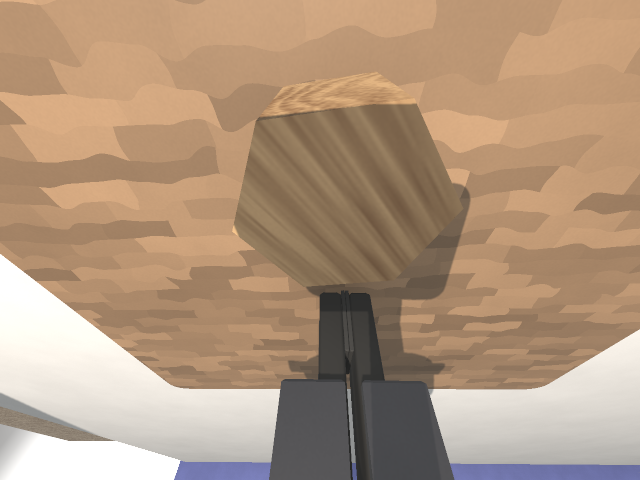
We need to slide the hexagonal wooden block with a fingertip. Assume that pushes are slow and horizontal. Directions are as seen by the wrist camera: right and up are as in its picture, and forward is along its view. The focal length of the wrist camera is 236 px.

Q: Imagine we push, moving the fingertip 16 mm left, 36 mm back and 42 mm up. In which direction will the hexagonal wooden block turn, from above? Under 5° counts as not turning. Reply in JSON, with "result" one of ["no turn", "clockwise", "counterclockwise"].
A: {"result": "clockwise"}

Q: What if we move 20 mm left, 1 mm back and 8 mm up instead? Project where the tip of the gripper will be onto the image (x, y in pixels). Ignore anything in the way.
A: (298, 287)
